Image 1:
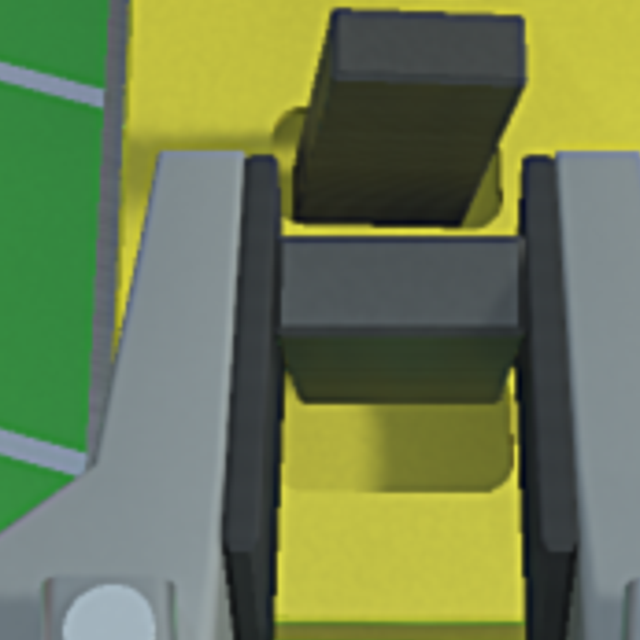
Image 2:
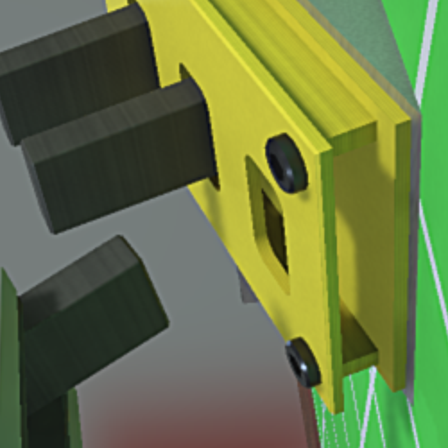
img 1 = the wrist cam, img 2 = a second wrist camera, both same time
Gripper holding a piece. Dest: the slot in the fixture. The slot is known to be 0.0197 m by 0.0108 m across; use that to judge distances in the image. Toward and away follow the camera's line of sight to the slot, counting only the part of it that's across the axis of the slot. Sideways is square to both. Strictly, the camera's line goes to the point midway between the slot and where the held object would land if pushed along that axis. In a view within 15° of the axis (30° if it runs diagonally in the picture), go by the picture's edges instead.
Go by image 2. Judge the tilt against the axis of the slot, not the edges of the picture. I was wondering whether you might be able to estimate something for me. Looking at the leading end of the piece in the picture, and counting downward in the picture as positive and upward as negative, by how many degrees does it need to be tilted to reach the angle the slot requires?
+11°
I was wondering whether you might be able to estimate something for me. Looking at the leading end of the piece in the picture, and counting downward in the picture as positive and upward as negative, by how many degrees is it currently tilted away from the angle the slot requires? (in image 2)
-11°
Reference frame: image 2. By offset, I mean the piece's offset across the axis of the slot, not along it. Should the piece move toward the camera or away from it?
toward
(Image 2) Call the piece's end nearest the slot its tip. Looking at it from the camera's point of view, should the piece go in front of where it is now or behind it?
front
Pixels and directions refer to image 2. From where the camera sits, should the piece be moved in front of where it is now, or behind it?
in front
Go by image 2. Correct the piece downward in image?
No
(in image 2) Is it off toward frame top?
No
